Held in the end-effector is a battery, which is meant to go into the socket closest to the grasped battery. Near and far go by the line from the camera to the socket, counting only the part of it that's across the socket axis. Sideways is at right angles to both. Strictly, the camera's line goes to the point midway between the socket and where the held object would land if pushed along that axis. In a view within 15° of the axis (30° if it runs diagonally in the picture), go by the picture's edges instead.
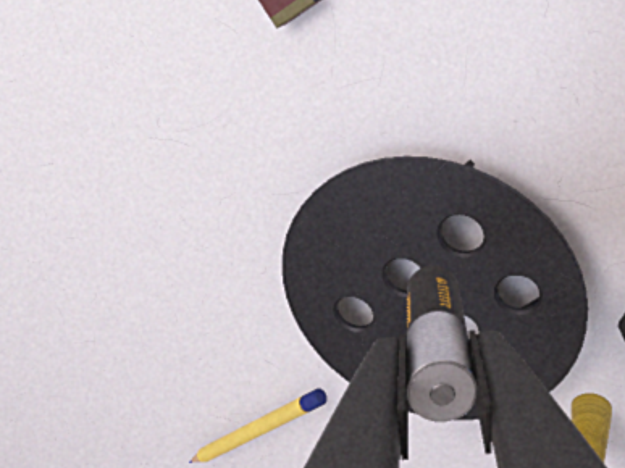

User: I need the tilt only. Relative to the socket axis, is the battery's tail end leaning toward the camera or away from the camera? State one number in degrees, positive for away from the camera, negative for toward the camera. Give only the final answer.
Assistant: -17
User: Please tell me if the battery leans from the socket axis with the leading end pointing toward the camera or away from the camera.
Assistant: away
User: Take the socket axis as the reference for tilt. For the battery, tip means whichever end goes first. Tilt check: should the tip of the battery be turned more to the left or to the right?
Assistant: right
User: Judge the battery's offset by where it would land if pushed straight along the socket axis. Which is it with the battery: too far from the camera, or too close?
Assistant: Too close to the camera, 5.3 mm.
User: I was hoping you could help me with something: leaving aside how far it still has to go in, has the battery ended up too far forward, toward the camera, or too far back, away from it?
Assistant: forward
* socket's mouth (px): (461, 236)
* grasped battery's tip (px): (432, 288)
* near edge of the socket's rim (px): (468, 218)
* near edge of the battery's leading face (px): (441, 266)
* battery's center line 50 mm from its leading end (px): (439, 361)
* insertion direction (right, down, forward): [0.23, -0.49, 0.84]
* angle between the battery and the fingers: 0°
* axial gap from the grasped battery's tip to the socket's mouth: 47.8 mm
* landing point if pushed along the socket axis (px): (462, 224)
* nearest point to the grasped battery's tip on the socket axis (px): (431, 301)
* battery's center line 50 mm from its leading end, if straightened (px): (387, 387)
